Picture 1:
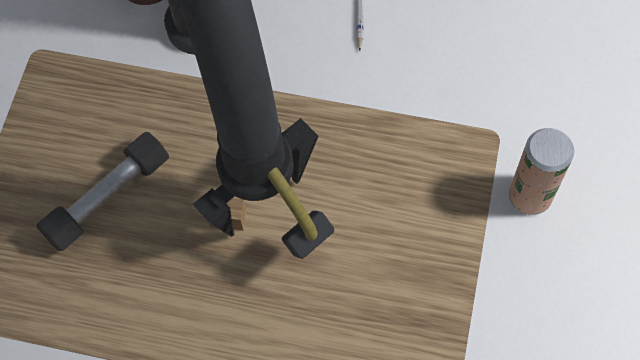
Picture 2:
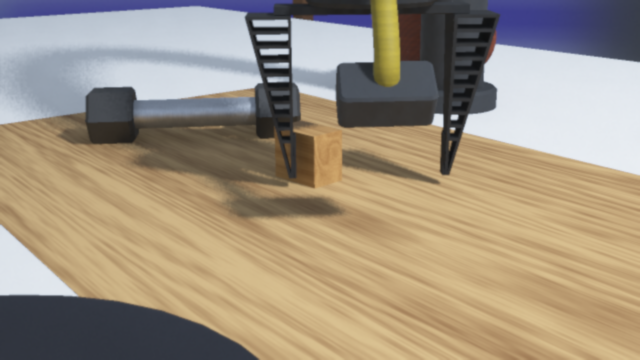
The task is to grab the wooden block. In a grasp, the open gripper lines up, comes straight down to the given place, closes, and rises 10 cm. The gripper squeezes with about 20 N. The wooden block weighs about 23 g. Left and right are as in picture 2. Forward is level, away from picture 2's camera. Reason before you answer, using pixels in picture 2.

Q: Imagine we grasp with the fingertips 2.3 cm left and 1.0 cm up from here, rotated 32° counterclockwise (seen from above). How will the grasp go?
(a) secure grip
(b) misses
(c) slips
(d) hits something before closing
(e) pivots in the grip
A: Open fingertips: (272, 173) and (391, 150)
Their height above the table: 1.7 cm
Way in: clear.
The fingers overlap it by 1.9 cm from their tips.
They meet a corner or a slope.
That's too steep for friction to hold.
Answer: c
